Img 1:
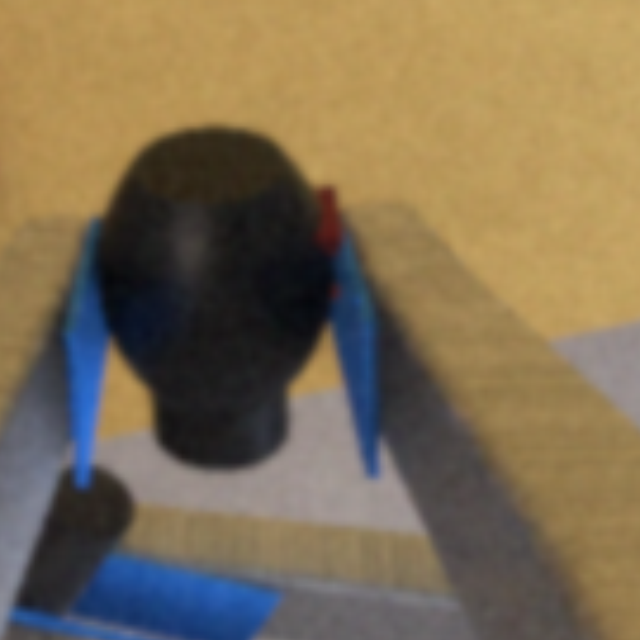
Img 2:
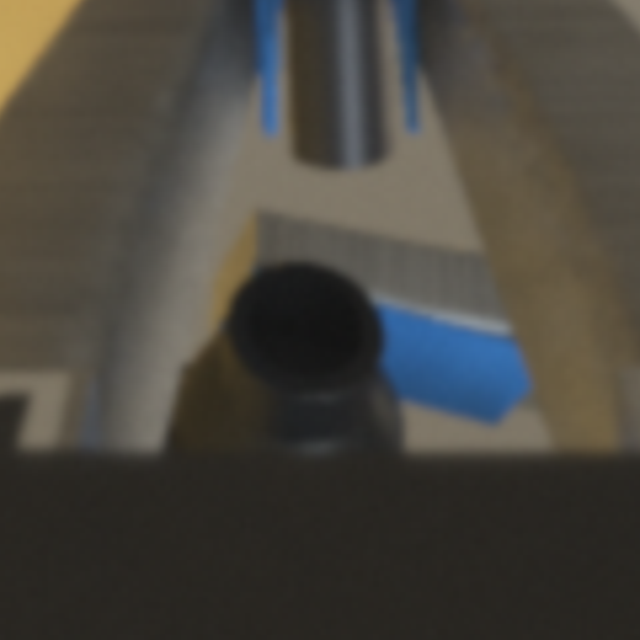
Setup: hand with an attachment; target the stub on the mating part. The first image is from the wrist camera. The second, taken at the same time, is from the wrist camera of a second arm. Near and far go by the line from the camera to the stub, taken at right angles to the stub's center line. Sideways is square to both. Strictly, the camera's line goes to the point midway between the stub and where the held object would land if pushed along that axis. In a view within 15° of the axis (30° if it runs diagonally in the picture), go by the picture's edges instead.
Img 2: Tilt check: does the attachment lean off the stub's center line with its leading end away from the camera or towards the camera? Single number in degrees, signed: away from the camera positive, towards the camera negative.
-28
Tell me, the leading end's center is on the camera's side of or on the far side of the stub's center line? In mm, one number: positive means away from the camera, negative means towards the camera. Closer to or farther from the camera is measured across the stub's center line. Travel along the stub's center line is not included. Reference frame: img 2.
-10
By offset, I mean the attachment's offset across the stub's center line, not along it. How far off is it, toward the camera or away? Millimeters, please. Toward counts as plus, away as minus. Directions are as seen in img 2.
+10 mm
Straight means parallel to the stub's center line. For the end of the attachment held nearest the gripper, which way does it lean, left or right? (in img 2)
left
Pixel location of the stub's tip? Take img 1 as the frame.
(95, 499)
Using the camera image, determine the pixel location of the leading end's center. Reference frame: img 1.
(220, 426)
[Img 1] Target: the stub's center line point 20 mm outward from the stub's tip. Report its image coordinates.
(161, 403)
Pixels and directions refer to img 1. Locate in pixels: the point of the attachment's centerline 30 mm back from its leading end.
(211, 217)
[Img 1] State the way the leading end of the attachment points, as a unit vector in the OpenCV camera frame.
[0.10, 0.84, 0.54]
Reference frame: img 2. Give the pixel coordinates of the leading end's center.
(305, 326)
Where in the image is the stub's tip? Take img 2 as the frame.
(341, 150)
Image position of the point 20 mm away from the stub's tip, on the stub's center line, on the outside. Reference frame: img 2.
(349, 324)
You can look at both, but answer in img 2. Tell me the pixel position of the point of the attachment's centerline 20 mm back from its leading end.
(286, 432)
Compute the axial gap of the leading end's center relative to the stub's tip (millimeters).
15 mm
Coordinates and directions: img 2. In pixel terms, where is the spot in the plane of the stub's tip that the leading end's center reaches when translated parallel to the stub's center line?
(299, 188)
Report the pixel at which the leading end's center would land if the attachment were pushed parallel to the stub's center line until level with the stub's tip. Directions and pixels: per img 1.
(169, 495)
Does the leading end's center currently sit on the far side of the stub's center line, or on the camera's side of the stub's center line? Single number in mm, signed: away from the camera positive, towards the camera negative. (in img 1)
8
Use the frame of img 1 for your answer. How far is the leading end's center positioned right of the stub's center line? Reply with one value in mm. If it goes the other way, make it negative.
7
